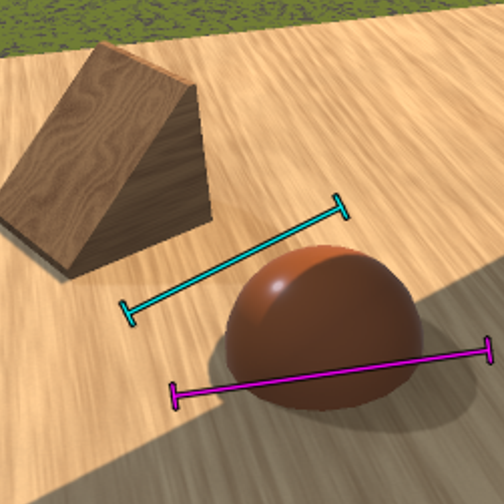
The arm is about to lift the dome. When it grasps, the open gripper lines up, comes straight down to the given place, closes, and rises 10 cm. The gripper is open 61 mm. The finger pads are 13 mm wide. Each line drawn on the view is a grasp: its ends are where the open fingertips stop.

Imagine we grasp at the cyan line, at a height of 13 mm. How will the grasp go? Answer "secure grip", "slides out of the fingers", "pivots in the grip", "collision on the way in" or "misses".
misses
